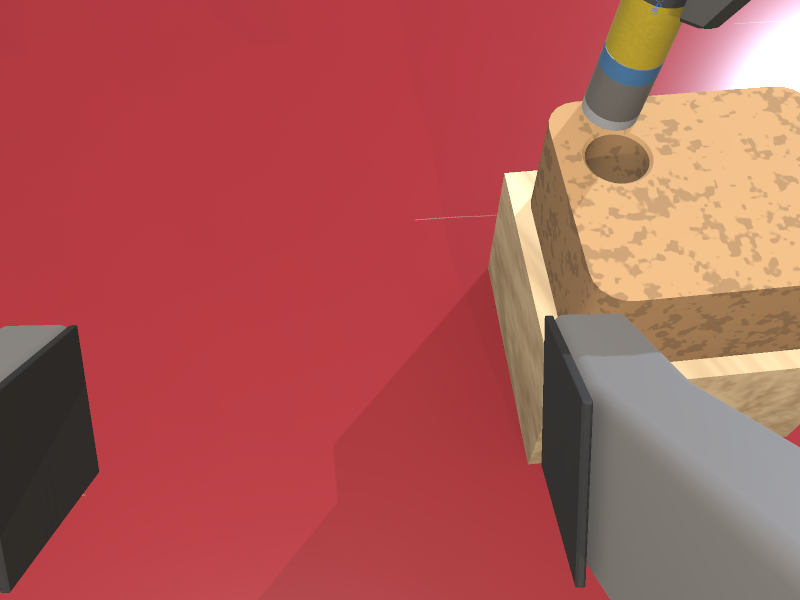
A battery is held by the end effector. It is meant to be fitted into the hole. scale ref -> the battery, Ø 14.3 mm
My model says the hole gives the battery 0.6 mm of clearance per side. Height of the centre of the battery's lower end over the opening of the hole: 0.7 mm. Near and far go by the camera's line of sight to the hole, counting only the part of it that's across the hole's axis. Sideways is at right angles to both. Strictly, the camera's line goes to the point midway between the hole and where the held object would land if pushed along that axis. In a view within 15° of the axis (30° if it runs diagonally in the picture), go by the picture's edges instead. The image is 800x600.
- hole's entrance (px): (617, 156)
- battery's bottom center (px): (609, 110)
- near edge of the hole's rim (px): (610, 179)
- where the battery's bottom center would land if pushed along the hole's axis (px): (608, 112)
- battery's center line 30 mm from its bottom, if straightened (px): (639, 13)
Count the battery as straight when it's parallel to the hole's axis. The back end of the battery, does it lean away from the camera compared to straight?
Yes
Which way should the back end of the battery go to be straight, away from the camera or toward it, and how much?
Toward the camera, 2 degrees.
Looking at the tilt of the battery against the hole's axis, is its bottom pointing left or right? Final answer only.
left
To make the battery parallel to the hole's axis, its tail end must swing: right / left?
left
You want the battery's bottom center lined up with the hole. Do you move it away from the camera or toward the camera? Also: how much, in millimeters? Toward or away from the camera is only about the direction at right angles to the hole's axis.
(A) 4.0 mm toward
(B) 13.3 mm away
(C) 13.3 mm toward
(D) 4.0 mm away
C
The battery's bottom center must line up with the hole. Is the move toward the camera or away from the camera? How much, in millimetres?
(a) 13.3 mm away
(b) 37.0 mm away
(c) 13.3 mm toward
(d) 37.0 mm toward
c
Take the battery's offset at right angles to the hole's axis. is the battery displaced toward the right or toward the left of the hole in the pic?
toward the left
